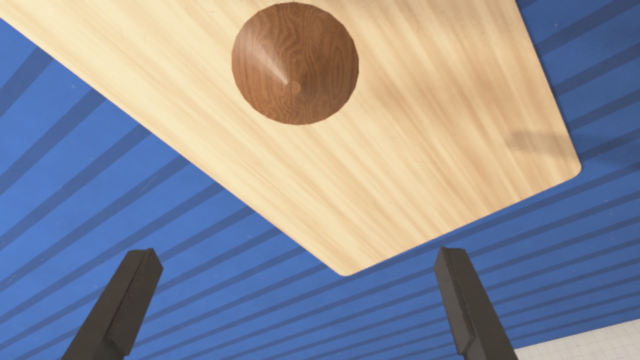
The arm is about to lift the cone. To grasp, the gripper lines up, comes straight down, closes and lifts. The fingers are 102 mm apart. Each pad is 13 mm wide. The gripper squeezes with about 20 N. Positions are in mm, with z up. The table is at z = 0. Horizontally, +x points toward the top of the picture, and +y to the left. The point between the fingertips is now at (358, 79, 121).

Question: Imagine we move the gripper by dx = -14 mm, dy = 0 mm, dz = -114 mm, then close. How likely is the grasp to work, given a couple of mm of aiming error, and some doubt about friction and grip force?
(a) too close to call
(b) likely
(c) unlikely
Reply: c

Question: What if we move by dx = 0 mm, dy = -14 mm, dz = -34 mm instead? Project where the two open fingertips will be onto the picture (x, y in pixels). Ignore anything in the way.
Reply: (217, 194) and (449, 193)

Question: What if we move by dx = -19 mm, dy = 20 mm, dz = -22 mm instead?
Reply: (145, 243) and (370, 241)
